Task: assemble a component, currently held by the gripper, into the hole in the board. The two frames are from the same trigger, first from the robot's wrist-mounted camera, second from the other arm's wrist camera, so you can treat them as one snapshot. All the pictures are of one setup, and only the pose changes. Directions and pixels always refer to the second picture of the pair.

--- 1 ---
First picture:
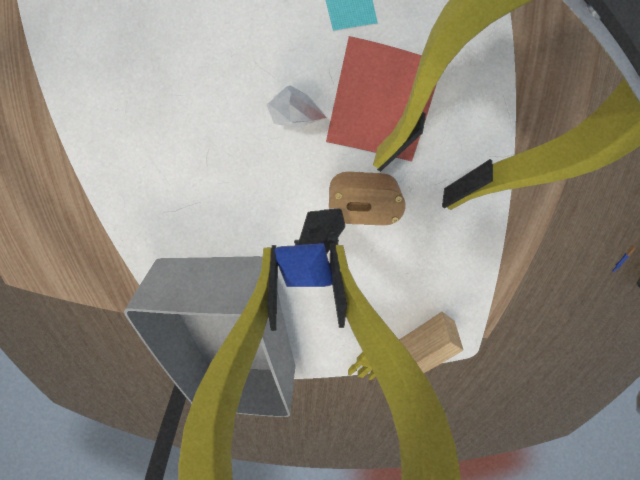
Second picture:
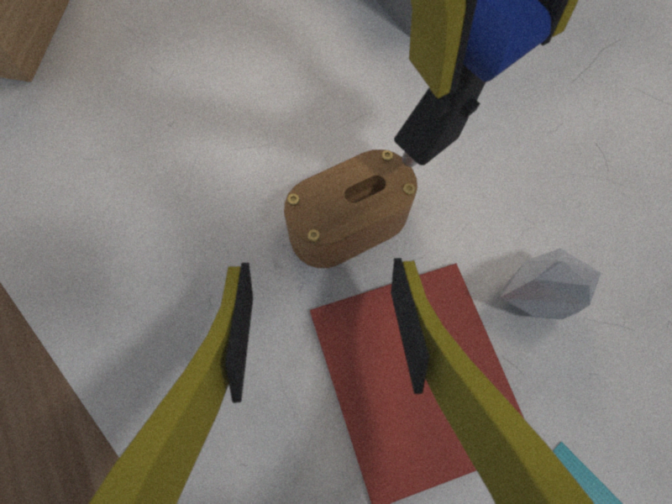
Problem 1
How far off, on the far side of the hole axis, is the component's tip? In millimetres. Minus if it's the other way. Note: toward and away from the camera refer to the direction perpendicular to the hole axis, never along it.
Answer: 10.6

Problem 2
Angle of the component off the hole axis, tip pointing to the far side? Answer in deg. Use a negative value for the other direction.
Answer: -8

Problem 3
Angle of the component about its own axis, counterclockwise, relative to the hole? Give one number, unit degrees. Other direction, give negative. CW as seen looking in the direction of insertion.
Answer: 16

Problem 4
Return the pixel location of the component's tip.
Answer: (417, 154)

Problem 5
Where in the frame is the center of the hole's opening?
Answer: (365, 188)

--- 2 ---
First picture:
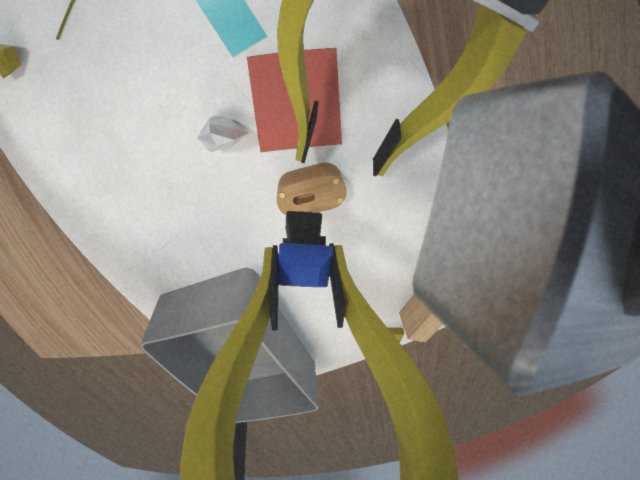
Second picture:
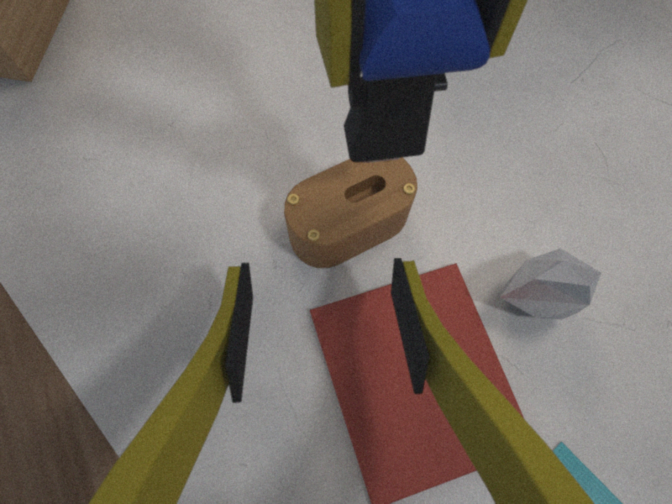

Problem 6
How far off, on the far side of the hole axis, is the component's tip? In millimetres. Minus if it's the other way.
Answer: -3.6

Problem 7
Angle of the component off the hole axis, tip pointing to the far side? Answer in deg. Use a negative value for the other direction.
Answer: 2

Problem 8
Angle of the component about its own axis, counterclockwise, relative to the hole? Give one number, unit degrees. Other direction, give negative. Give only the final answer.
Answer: -19

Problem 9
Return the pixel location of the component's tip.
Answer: (379, 153)

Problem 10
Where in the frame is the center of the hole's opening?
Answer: (365, 188)

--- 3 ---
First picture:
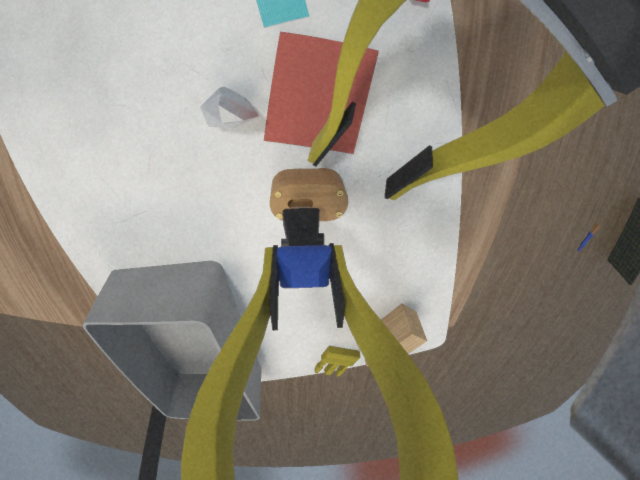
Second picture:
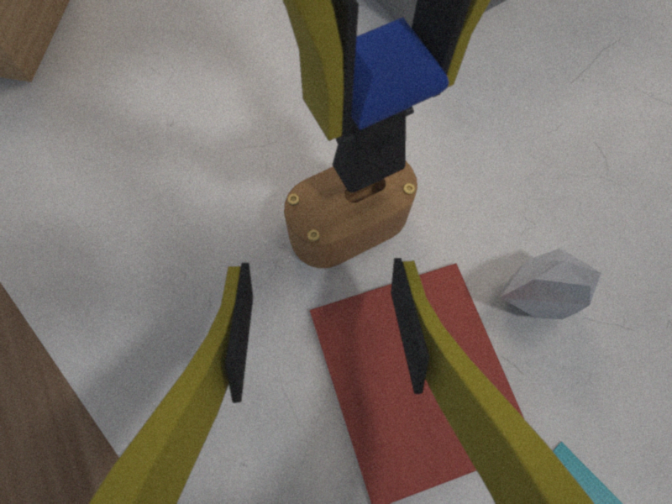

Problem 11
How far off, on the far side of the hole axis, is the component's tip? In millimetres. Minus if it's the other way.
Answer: 0.0

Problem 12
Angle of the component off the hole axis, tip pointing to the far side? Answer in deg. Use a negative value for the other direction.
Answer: 0

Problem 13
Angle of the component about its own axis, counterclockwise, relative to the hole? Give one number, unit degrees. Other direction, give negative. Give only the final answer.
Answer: 0

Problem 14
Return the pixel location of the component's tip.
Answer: (366, 178)

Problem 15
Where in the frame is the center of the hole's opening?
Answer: (365, 188)
